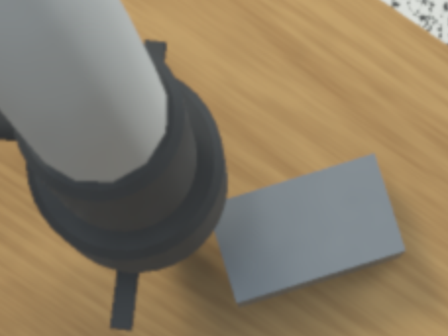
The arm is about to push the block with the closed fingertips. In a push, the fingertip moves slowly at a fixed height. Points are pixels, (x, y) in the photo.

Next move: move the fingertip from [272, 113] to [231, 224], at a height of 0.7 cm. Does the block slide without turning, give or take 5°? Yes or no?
No
